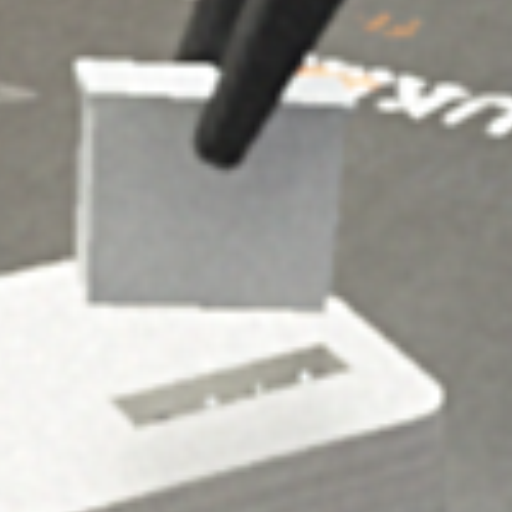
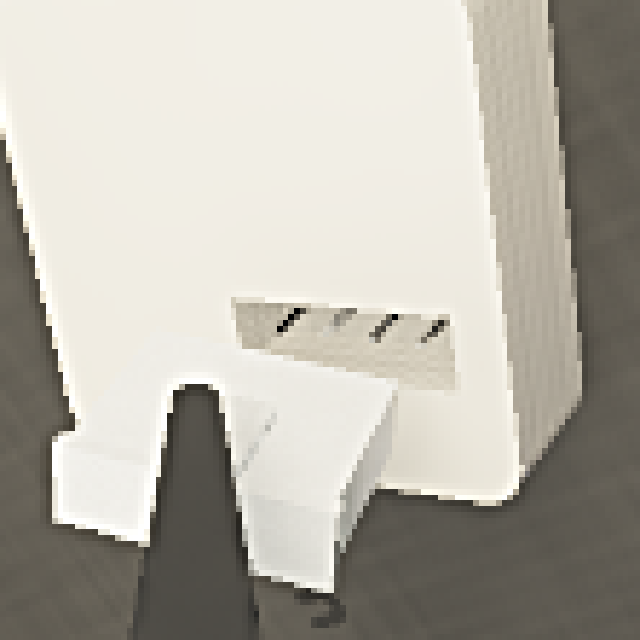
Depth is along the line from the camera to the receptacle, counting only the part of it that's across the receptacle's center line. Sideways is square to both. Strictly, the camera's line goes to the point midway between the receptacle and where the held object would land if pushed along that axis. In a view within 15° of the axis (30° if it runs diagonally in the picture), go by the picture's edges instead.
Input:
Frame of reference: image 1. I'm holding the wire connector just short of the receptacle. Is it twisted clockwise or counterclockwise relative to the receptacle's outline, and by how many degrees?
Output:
Clockwise, 13 degrees.
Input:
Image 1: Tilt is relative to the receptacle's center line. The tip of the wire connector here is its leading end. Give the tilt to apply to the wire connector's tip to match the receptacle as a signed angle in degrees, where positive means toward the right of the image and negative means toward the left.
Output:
+10°
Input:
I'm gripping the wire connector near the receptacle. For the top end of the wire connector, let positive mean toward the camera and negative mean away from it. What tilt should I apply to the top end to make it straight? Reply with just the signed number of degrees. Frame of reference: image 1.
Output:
3
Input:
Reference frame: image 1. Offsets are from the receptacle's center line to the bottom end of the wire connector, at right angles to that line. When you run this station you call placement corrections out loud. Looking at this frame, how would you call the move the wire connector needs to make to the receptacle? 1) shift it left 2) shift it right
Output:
2
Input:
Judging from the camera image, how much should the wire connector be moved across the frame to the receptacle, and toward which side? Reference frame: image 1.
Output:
2.3 mm toward the right
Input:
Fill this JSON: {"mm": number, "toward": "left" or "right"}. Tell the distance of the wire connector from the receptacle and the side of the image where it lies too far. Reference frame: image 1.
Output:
{"mm": 2.3, "toward": "left"}
